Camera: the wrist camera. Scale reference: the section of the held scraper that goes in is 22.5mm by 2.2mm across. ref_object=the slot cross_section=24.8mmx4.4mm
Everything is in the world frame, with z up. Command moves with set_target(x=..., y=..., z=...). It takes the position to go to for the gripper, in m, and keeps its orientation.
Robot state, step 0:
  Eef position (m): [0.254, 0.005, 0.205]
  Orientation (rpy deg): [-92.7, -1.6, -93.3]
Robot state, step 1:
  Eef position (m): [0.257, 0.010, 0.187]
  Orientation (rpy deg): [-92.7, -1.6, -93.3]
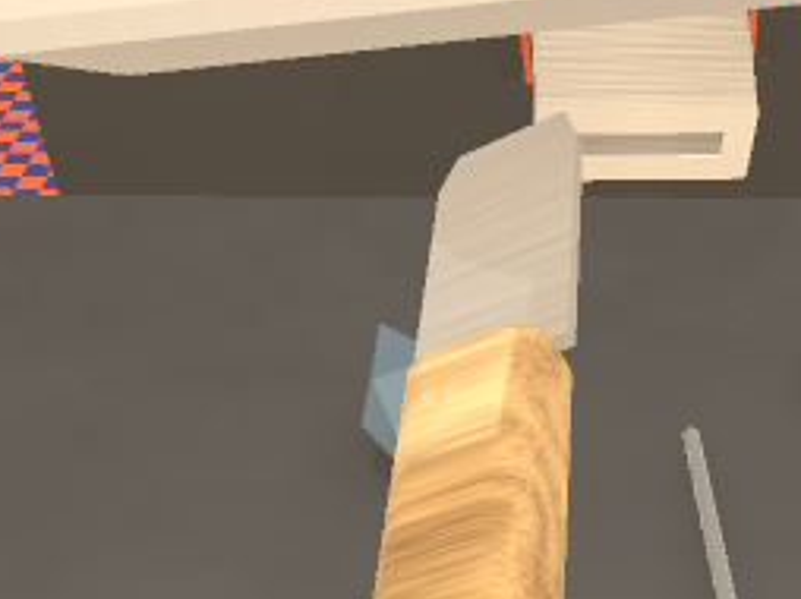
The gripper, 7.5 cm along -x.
set_target(x=0.182, y=0.010, z=0.187)
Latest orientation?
[-92.7, -1.6, -93.3]
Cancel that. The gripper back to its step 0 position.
set_target(x=0.254, y=0.005, z=0.205)
